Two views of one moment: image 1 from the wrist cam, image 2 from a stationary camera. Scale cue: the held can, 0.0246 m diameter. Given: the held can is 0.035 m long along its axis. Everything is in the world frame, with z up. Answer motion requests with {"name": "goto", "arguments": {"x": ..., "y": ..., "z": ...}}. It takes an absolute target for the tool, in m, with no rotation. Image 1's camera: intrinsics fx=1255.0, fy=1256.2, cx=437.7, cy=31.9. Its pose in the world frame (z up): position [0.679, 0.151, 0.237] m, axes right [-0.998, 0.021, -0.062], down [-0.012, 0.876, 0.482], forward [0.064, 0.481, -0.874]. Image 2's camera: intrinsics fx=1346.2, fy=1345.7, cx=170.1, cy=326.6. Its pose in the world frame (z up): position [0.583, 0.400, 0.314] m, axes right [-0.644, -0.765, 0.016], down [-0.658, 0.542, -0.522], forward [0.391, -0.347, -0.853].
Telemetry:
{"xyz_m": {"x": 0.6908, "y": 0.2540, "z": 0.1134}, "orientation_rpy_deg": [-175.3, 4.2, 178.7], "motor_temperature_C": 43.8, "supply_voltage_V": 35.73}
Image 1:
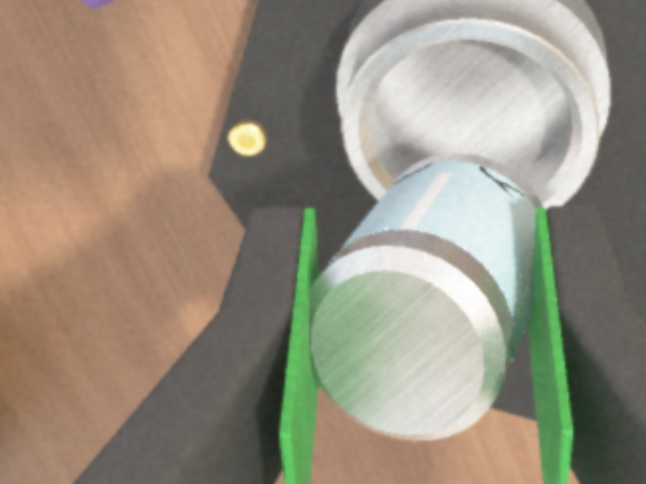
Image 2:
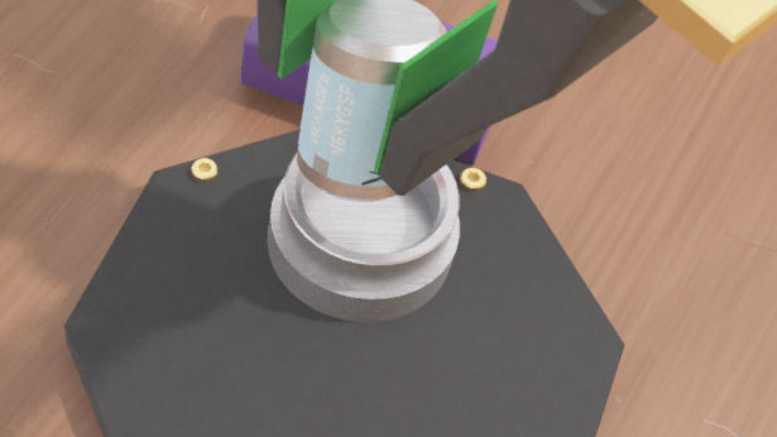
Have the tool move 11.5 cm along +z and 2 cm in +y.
{"name": "goto", "arguments": {"x": 0.6908, "y": 0.2740, "z": 0.2284}}
